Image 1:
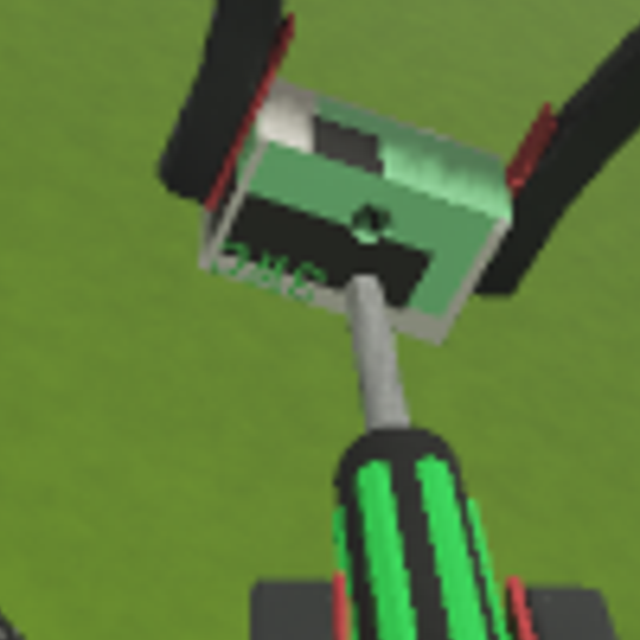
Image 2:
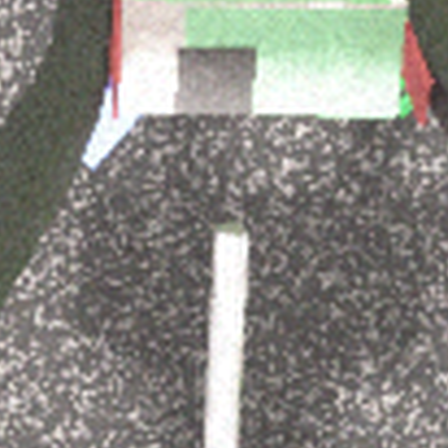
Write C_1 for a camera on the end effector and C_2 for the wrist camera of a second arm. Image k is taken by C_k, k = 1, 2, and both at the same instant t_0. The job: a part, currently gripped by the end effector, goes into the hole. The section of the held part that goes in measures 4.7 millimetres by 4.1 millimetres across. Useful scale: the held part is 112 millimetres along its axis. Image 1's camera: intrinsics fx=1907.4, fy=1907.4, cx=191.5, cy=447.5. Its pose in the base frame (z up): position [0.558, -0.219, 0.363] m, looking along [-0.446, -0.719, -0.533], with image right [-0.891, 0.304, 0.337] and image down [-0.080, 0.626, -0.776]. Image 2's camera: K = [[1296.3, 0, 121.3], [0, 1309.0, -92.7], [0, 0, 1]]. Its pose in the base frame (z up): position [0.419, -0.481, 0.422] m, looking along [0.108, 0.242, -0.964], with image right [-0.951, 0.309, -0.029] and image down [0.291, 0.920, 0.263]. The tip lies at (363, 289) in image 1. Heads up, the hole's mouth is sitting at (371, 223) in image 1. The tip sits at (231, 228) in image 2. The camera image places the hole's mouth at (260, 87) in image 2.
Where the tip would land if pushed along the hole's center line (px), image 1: (357, 198)
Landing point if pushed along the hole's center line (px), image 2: (236, 98)
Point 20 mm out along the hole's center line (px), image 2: (253, 213)
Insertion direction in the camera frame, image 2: [0.00, -0.93, -0.37]

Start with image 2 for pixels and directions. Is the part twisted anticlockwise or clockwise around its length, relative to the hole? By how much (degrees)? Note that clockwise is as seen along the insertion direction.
Unclear from this view: probably between 8 degrees clockwise and 40 degrees anticlockwise. A closer look or another angle would help.
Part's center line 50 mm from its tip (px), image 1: (403, 515)

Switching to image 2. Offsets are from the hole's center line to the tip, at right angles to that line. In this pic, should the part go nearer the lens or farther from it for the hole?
Farther

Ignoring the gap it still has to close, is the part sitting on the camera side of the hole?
Yes
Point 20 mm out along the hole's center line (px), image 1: (377, 314)

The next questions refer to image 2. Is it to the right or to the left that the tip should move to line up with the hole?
Right

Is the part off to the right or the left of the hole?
It's off to the left.
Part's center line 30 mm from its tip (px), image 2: (221, 423)
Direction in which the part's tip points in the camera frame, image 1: [0.00, -0.52, 0.85]

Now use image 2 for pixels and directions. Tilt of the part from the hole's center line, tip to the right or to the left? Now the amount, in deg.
0 degrees

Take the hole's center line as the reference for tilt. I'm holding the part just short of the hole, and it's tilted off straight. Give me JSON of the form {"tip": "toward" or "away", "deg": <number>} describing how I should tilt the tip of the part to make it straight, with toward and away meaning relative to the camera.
{"tip": "toward", "deg": 9}

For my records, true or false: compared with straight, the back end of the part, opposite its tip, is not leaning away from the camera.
True

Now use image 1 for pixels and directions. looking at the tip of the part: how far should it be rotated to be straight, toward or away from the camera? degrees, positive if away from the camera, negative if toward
-9°

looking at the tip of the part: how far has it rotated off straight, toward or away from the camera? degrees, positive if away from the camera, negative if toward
+9°
